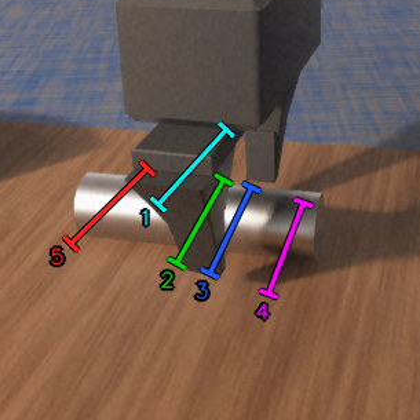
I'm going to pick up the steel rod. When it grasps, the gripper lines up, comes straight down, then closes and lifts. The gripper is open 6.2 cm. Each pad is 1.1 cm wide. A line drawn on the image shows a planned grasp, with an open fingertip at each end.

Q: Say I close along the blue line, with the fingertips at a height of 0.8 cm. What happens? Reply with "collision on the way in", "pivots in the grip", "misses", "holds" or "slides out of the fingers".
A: holds
